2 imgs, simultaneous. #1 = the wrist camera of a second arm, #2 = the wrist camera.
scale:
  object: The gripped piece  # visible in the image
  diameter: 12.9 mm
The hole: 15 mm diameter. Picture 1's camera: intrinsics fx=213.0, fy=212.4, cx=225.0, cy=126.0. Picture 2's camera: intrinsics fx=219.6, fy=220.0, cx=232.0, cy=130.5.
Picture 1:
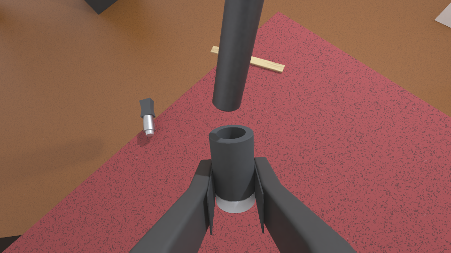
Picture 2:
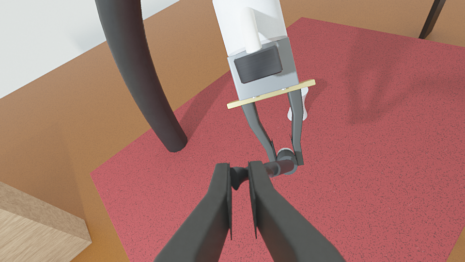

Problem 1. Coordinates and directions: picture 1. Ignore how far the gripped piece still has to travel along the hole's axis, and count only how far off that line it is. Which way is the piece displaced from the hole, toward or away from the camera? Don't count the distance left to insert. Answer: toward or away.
toward
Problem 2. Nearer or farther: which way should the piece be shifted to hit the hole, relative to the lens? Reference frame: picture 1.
Farther
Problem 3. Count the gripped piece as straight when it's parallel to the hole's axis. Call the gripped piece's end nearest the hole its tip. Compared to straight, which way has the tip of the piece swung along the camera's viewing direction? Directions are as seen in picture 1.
Away from the camera
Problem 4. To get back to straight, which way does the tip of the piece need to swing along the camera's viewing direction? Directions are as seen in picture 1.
Toward the camera
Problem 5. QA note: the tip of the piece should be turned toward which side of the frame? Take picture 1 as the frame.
Right
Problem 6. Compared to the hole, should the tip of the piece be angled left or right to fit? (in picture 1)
Right.
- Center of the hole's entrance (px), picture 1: [230, 132]
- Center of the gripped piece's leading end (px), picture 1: [226, 105]
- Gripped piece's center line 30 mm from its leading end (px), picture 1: [237, 37]
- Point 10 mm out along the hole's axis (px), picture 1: [229, 114]
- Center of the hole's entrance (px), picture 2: [287, 165]
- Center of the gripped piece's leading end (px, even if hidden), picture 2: [288, 165]
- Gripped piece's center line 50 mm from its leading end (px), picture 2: [275, 168]
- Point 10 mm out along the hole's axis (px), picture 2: [288, 168]
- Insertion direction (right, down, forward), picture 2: [0.18, -0.15, 0.97]
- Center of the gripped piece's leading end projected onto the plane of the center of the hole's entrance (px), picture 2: [287, 161]
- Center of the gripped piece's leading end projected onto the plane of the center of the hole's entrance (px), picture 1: [228, 137]
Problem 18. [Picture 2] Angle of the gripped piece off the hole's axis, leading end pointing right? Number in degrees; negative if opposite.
+13.2
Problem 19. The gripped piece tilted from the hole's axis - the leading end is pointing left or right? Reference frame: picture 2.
Right
